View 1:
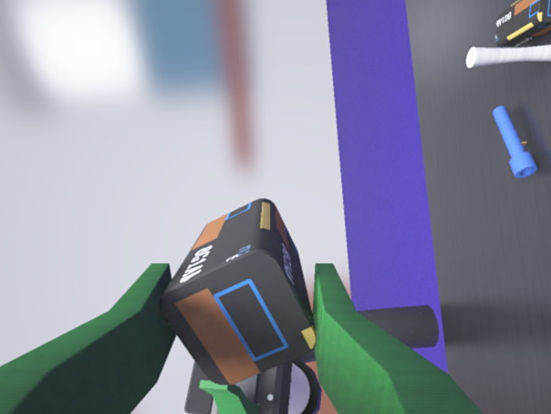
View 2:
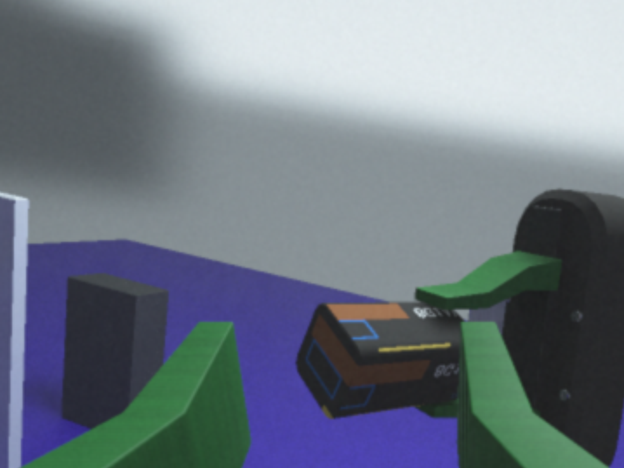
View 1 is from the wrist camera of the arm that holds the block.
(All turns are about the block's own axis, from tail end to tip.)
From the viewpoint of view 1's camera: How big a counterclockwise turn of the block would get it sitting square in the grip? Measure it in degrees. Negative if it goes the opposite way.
-25
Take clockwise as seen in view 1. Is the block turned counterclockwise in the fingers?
yes
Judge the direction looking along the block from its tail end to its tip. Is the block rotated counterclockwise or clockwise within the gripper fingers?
counterclockwise
